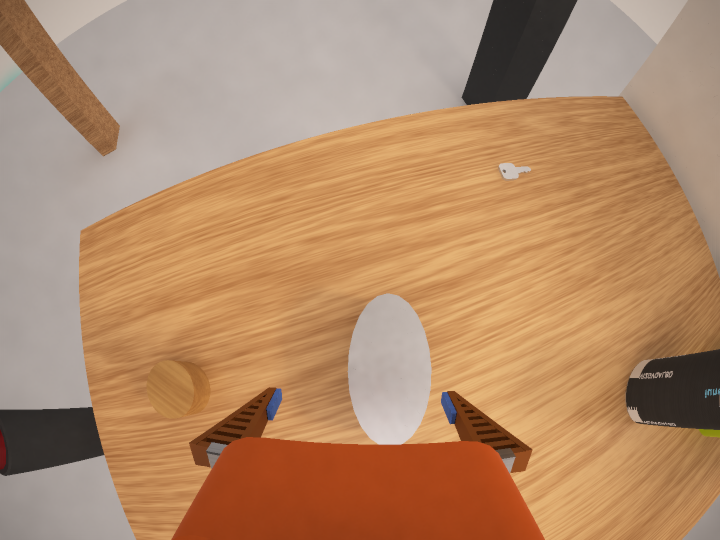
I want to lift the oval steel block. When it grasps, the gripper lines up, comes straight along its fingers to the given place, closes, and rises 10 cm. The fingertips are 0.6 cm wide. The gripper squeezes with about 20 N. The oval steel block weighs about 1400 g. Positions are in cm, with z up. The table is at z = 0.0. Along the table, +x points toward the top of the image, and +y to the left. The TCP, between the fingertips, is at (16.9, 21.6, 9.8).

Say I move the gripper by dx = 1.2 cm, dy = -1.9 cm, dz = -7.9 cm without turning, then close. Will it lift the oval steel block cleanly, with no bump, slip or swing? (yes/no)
yes

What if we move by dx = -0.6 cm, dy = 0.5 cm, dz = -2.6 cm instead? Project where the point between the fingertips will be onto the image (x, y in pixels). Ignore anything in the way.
(352, 404)

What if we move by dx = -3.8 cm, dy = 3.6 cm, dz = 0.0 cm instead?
(286, 471)

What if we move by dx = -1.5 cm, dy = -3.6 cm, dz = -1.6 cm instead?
(431, 419)

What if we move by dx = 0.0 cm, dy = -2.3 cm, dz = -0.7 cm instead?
(408, 395)

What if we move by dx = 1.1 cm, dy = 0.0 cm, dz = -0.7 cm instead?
(361, 374)

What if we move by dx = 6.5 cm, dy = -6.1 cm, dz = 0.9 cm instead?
(485, 257)

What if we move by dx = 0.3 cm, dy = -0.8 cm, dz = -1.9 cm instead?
(377, 388)

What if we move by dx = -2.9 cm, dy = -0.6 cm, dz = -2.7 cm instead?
(372, 442)
